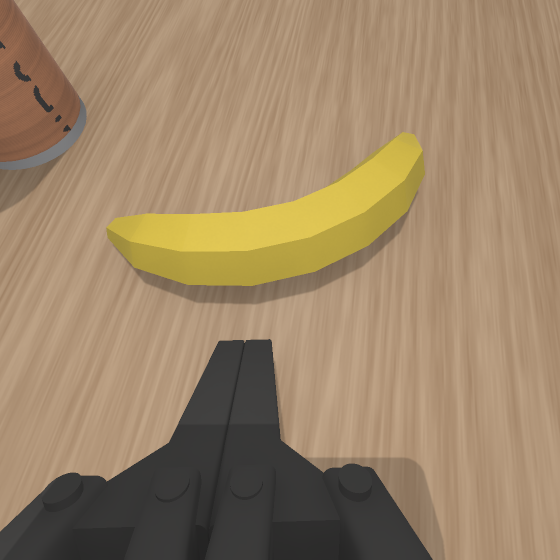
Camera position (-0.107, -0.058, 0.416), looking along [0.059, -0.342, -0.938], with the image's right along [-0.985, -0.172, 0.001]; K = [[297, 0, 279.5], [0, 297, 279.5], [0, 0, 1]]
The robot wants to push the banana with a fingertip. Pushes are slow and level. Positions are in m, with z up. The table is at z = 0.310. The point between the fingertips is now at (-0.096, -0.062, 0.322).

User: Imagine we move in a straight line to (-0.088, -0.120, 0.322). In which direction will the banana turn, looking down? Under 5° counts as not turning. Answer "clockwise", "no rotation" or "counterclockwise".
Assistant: clockwise

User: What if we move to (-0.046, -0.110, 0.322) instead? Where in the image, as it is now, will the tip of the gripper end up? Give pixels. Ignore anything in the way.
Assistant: (142, 212)

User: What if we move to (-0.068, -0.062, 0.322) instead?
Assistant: (157, 351)
